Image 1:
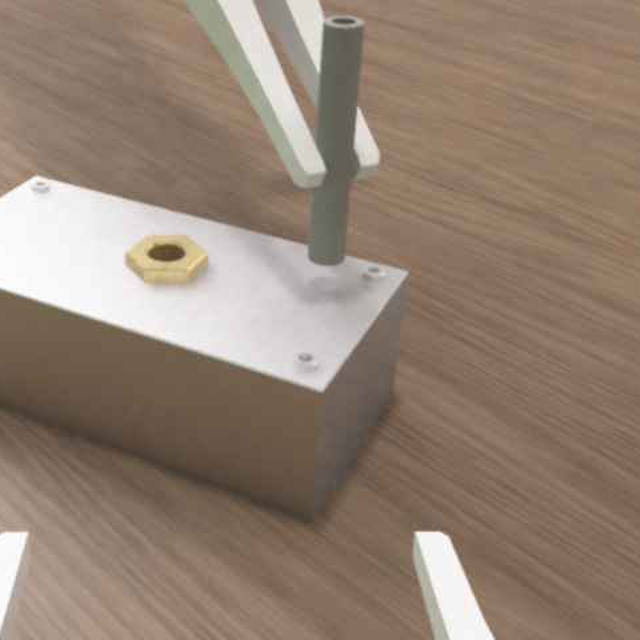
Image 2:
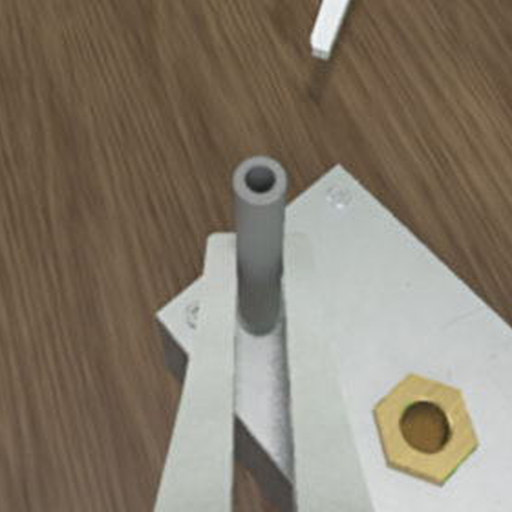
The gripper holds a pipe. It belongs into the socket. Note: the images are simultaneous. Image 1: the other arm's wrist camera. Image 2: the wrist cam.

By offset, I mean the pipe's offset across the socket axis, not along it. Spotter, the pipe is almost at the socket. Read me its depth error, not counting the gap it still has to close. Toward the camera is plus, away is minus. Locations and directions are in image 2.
-10 mm
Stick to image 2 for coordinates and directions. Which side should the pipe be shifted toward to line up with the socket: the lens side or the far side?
the lens side
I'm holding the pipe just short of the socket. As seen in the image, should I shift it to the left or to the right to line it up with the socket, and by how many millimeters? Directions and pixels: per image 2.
To the right, 30 mm
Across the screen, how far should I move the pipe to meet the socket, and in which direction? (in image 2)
30 mm to the right
